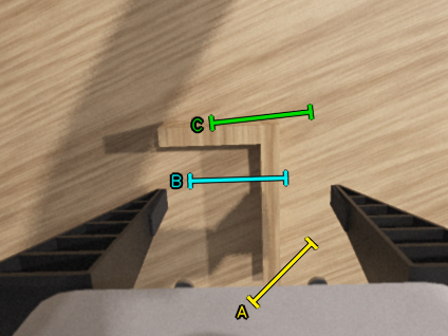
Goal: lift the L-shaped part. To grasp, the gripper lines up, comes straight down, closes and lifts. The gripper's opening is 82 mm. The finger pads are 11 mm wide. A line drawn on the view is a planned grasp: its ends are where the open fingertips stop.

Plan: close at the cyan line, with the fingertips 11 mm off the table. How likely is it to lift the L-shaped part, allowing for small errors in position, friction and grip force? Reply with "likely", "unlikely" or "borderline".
likely
